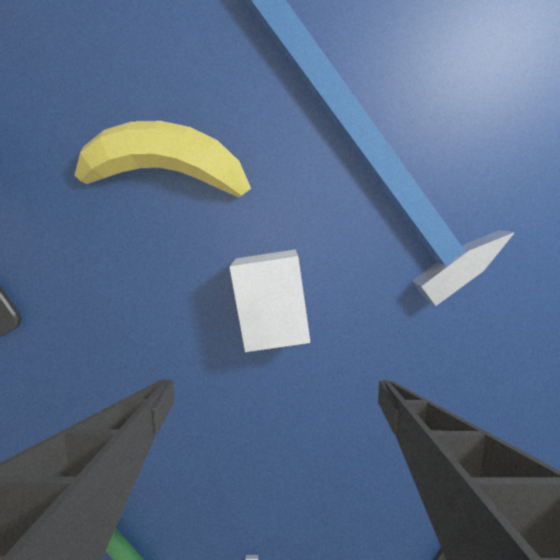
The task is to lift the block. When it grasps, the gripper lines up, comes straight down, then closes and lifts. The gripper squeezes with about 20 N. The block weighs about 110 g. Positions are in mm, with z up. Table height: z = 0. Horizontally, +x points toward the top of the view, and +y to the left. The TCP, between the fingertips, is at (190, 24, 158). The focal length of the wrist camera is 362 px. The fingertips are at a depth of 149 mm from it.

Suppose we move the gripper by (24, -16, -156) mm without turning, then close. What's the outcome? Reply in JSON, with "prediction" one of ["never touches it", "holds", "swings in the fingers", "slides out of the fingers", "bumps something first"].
{"prediction": "bumps something first"}

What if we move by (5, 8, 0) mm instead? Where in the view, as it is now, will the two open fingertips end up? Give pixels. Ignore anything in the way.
(153, 380) and (358, 380)

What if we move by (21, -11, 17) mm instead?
(189, 359) and (427, 360)
